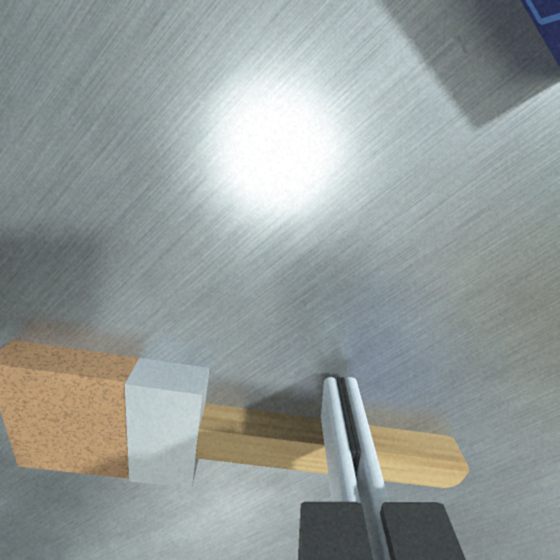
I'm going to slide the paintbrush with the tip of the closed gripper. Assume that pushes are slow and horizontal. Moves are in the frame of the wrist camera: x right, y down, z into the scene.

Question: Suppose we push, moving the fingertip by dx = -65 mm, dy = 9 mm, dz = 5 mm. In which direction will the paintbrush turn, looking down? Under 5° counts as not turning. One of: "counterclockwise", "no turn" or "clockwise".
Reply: no turn
